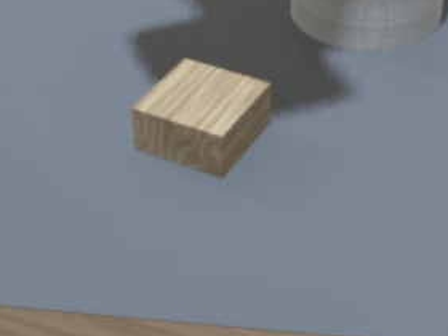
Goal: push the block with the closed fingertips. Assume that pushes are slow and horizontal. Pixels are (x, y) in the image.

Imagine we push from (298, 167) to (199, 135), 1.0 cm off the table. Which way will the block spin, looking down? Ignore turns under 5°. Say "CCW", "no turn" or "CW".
CW
